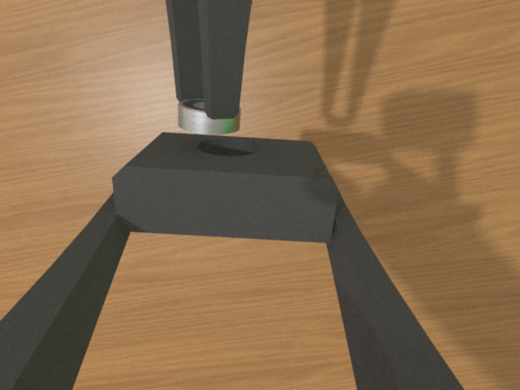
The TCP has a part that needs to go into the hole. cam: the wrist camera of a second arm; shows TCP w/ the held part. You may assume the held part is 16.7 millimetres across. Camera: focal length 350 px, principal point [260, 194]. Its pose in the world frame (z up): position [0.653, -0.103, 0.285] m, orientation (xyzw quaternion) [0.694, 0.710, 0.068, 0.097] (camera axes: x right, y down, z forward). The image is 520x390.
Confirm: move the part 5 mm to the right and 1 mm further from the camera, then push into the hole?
No. Swing the part's rear end 2.0 degrees further from the camera, pivoting on its leading end. Then make that move, and slide it straight in.
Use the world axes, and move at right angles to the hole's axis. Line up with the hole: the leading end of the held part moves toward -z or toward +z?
-z
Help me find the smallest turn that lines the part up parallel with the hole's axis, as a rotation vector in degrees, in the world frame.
[0, -2, 2]
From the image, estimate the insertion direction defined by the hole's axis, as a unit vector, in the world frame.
[0.98, -0.05, -0.17]
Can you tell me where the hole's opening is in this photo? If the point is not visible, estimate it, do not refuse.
[228, 146]
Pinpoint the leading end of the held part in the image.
[209, 125]
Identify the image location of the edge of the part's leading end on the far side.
[210, 118]
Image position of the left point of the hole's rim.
[197, 145]
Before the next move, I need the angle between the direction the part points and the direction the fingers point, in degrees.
2.6
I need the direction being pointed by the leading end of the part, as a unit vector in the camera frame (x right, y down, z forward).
[-0.09, 0.90, 0.43]
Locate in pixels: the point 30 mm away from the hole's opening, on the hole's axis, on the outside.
[231, 31]
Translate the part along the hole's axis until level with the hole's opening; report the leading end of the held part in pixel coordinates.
[209, 147]
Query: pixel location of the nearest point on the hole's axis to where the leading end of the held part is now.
[228, 125]
